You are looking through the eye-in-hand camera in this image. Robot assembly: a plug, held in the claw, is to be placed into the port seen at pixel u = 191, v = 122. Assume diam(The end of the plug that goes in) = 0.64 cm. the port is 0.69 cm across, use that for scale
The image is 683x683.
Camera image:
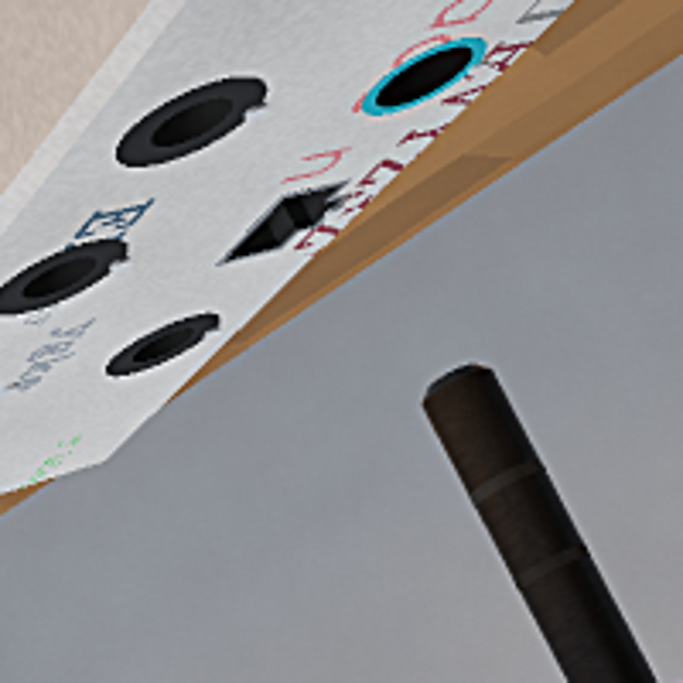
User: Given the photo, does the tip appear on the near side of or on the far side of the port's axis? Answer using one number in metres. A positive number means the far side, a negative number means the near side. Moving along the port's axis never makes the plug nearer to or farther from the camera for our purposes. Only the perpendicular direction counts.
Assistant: 0.0063
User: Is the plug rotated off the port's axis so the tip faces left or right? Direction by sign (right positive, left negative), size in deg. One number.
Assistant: 0
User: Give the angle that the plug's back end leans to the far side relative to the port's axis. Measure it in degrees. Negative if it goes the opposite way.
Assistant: -1
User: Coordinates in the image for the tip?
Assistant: (451, 377)
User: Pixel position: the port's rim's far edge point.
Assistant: (200, 135)
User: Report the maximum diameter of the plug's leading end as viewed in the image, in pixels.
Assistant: 56 px
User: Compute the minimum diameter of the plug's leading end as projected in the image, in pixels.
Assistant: 12 px
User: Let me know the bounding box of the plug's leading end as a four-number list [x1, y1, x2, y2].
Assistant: [426, 363, 476, 391]
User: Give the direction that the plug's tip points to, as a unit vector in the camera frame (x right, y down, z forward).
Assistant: [-0.47, -0.88, -0.01]
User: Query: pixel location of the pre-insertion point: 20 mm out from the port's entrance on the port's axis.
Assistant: (317, 357)
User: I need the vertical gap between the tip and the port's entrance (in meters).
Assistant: 0.0248 m
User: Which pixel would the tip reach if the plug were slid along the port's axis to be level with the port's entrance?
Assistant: (302, 96)
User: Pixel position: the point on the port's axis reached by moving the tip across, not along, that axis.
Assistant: (347, 414)
